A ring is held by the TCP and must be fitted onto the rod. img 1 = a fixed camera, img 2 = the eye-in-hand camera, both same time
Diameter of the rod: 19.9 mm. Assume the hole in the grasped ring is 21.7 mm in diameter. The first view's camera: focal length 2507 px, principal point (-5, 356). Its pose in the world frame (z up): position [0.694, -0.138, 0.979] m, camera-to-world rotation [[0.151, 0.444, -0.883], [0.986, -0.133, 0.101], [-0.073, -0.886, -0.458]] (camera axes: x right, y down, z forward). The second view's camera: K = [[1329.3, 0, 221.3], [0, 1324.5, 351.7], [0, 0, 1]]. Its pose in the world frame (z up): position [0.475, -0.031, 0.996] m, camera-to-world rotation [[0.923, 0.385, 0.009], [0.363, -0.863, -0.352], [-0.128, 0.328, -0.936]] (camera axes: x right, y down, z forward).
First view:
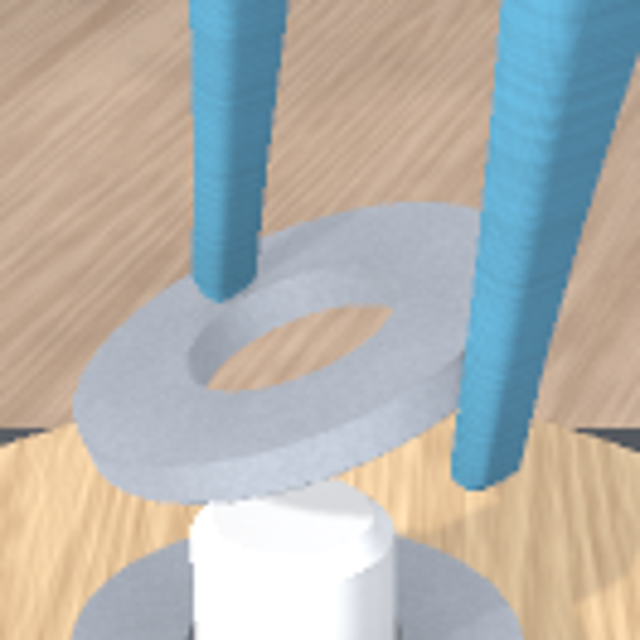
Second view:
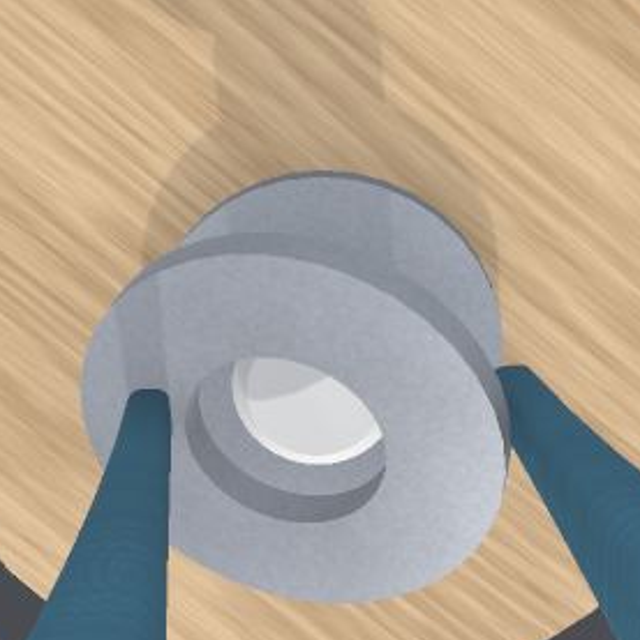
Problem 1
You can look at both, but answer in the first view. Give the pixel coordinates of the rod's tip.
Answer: (292, 513)
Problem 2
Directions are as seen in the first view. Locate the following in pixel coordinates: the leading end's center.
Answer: (307, 366)
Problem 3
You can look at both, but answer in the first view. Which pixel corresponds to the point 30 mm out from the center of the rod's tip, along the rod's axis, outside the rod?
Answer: (286, 238)
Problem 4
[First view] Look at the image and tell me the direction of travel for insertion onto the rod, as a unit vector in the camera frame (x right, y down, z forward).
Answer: [0.07, 0.89, 0.46]
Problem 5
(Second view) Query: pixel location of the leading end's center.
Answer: (295, 416)
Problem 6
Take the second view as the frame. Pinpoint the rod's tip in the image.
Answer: (314, 393)
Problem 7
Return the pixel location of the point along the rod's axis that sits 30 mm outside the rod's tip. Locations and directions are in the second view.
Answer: (294, 504)
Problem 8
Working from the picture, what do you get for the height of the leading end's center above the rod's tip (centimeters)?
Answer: 1.5
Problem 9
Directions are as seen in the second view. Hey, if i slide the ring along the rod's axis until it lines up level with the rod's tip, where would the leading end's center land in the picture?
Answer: (305, 368)
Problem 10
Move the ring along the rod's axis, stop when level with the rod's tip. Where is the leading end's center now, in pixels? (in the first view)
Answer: (309, 499)
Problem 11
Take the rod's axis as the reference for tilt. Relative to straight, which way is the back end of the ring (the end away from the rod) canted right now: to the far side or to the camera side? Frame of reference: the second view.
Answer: Far side
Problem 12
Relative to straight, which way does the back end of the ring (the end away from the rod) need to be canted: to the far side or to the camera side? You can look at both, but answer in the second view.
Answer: Camera side
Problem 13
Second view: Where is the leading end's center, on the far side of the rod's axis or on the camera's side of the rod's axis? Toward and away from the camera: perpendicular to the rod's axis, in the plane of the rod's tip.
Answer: camera's side
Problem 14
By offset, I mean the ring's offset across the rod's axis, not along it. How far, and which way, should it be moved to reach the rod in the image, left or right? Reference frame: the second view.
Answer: 2 mm right
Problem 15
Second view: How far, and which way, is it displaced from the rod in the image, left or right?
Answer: 2 mm left
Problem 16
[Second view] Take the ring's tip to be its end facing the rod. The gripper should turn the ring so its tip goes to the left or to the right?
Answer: So the tip goes to the left.
